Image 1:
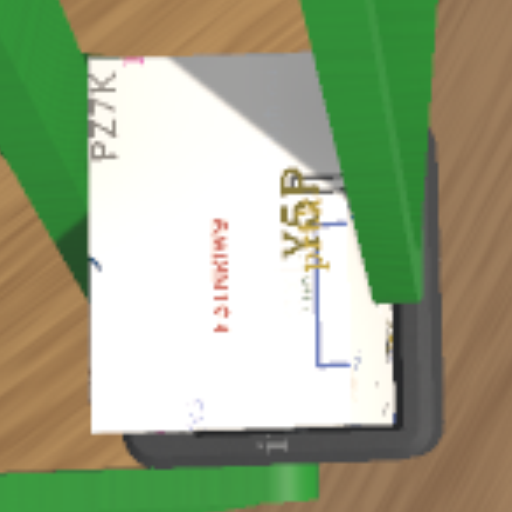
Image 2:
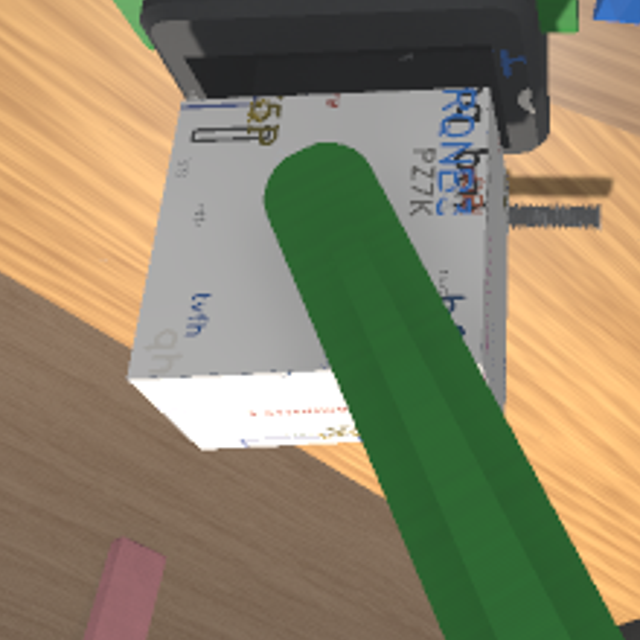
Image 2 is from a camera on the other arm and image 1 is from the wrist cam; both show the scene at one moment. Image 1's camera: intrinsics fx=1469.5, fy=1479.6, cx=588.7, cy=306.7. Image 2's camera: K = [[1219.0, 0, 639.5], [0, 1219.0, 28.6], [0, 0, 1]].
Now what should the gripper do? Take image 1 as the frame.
It's lined up and straight, so slide it straight in.
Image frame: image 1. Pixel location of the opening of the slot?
(296, 282)
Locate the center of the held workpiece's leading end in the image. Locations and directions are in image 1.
(286, 275)
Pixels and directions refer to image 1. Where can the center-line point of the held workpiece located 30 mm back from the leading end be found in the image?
(228, 245)
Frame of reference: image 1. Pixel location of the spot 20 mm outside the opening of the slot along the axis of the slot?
(263, 265)
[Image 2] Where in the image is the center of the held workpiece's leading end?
(356, 144)
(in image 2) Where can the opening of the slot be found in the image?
(358, 105)
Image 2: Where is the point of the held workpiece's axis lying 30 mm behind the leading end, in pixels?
(334, 370)
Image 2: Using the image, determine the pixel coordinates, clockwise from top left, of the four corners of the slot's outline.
(183, 57), (490, 44), (510, 147), (242, 159)
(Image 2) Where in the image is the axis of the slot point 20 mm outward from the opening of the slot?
(344, 244)
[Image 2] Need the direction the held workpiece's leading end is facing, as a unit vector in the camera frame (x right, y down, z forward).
[-0.05, -0.82, 0.57]
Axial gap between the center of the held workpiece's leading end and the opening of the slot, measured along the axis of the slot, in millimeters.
6.0 mm
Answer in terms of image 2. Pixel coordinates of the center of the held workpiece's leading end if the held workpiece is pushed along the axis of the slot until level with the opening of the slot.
(360, 105)
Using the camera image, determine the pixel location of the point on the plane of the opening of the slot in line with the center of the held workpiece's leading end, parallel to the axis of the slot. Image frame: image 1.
(295, 280)
